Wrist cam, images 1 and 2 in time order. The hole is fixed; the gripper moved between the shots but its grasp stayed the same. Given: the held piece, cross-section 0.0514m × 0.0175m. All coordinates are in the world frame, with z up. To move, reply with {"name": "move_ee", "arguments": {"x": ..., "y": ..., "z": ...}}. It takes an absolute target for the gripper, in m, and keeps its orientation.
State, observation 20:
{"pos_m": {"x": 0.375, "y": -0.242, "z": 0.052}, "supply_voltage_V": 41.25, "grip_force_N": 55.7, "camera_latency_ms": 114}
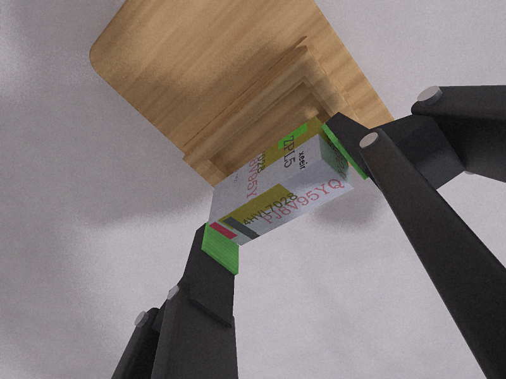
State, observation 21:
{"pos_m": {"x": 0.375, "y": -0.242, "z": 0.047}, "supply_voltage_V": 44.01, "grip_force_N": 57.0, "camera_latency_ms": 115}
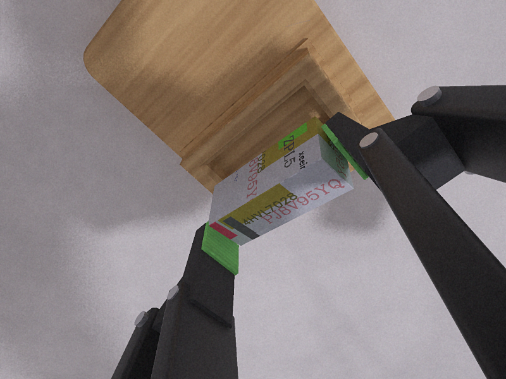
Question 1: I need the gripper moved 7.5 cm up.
{"name": "move_ee", "arguments": {"x": 0.375, "y": -0.242, "z": 0.122}}
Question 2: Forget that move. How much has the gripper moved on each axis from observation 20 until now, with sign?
{"x": 0.000, "y": 0.000, "z": -0.005}
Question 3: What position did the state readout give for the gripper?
{"x": 0.375, "y": -0.242, "z": 0.047}
